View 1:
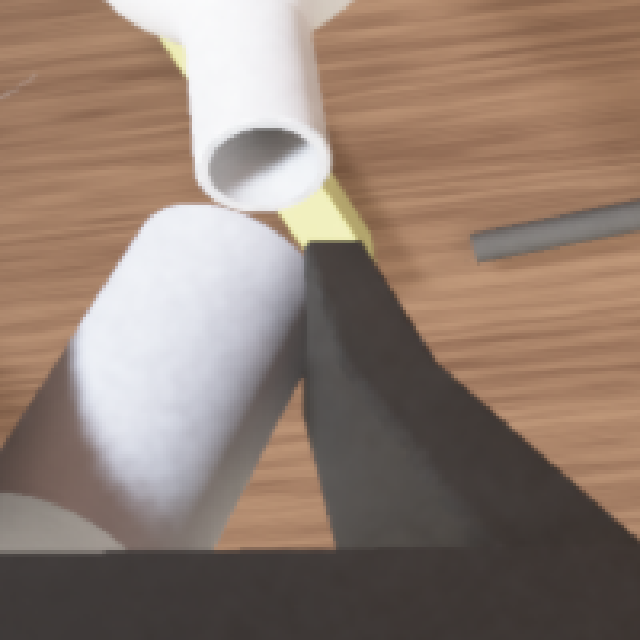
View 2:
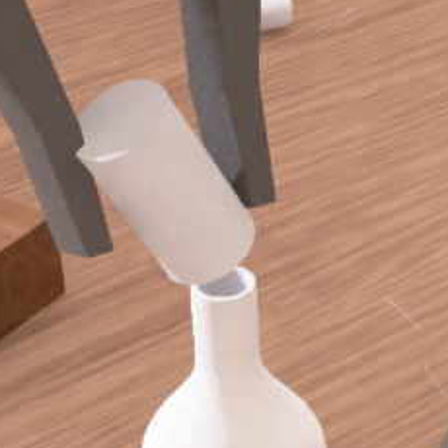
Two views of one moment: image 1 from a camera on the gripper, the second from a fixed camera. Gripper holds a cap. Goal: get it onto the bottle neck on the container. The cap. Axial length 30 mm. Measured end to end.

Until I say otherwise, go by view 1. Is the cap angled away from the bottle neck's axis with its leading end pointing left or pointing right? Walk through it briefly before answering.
Leading end at x=231, y=281
20 mm back along its center line: x=123, y=469
If it were straight, that would be at x=252, y=495
The difference has a component of 125.7 px left
At about 14.01 px/mm, that's 125.7 / 14.01 = 9.0 mm
Its tail end leans asin(9.0 / 20) = 27° that way, so its leading end points right
=> Right
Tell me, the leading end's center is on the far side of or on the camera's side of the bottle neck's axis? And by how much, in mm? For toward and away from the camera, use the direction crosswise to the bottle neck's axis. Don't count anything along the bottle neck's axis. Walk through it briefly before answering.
View 1: leading end at x=231, y=281, bottle neck at x=263, y=167
View 2: leading end at x=210, y=247, bottle neck at x=223, y=282
Let g be the gap along the axis, d the offset away from view 1's camera, and s the offset to the right in view 1
s ≈ -3.5 mm
In view 1 it looks 8.7 mm out along the axis: 0.71 g + 0.7 d + 0.01 s = 8.7
In view 2 it looks 5.8 mm out along the axis: 0.83 g - 0.47 d + 0.29 s = 5.8
Solving: g = 9.7 mm, d = 2.6 mm
=> Far side, 2.6 mm
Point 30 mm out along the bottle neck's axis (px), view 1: x=300, y=473
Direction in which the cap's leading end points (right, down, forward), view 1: [0.46, -0.58, 0.67]
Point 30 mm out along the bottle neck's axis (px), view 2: x=212, y=122
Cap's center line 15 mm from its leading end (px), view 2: x=166, y=185
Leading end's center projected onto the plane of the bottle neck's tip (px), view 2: x=214, y=296
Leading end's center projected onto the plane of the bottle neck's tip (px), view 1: x=223, y=193
